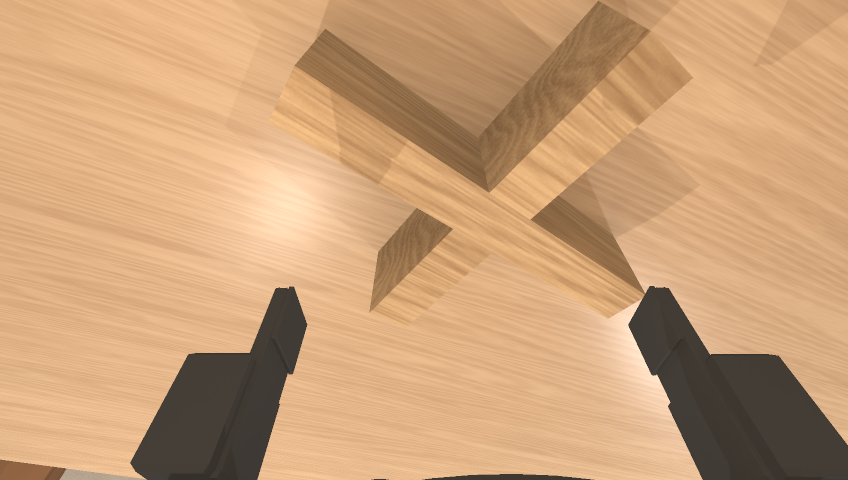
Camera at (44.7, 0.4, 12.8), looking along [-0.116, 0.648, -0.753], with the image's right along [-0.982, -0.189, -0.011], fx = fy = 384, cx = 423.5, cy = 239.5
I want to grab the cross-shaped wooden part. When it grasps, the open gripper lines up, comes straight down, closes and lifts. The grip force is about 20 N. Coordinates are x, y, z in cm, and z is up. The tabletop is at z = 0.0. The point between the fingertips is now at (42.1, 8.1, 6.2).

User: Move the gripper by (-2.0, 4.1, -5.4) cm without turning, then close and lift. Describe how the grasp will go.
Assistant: A finger hits the cross-shaped wooden part on the way in.

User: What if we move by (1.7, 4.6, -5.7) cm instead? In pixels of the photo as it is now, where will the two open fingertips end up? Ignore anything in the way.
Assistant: (297, 265) and (495, 265)

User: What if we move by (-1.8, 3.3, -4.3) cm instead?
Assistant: (372, 278) and (590, 277)

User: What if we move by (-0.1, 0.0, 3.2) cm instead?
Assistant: (266, 429) and (706, 432)
